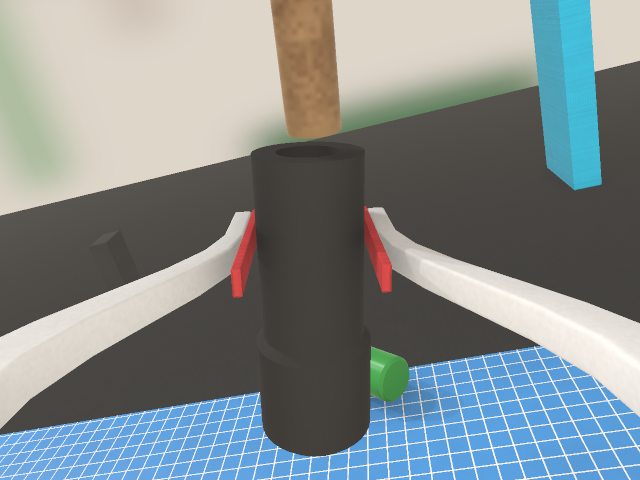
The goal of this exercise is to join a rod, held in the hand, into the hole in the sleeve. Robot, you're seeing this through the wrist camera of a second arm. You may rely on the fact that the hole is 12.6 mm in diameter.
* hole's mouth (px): (307, 151)
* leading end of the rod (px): (314, 130)
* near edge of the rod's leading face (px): (314, 138)
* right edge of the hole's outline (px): (340, 150)
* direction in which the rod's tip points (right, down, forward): [0.09, 0.88, 0.47]
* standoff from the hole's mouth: 4 mm
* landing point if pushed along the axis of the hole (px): (314, 150)
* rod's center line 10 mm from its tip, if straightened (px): (312, 75)
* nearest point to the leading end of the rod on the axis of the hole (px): (307, 130)
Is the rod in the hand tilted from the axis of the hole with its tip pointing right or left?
right
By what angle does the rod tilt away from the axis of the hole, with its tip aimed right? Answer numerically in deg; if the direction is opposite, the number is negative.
4
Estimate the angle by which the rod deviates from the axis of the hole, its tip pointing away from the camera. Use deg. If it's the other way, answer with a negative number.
8
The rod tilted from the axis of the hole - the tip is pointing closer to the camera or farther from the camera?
farther
